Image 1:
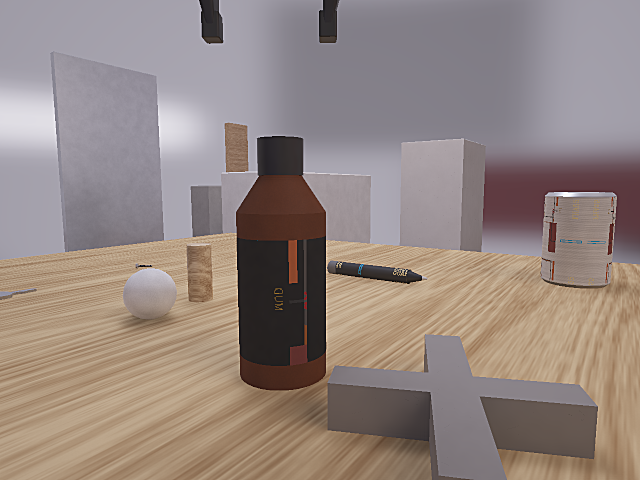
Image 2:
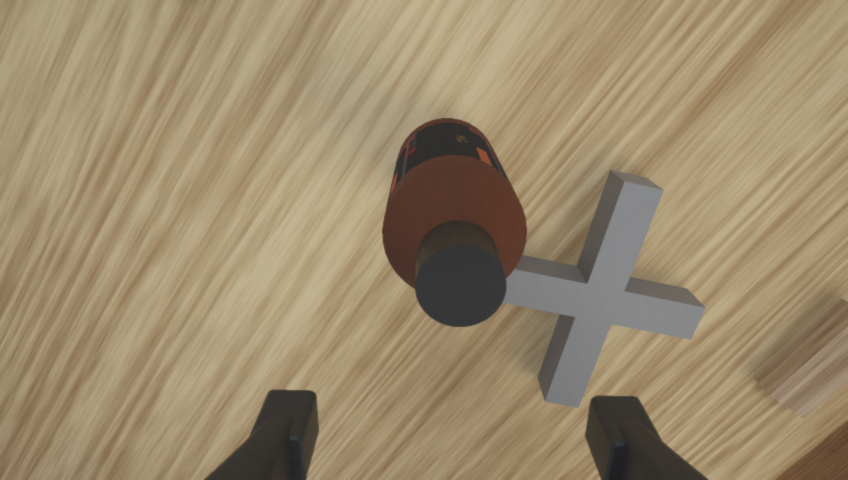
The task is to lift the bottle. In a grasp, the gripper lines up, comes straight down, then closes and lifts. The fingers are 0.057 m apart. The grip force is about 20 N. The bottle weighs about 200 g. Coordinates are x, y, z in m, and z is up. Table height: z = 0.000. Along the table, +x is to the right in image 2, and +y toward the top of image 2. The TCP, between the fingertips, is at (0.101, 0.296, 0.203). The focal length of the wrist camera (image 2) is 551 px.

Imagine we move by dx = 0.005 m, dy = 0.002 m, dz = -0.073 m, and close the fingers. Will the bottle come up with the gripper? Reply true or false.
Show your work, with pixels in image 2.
Open fingertips: (374, 262) and (545, 265)
Their height above the table: 0.130 m
Way in: clear.
The fingers overlap it by 0.017 m from their tips.
Width at the pads: 0.027 m
Once gripped, the pads press on it head-on.
Weight: about 200 g
Center of mass: (450, 202), 0.001 m horizontally from the middle of where it's gripped
The pads can hold that.
Answer: true

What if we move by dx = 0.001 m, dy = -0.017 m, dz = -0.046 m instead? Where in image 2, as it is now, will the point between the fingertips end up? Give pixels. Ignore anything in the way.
(448, 359)

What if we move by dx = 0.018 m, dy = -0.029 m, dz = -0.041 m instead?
(506, 402)

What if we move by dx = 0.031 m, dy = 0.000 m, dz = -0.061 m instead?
(544, 286)

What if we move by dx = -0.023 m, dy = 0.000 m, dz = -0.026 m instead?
(358, 346)

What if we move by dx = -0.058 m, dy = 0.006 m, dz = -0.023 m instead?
(212, 331)

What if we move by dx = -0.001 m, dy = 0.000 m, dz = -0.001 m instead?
(448, 411)
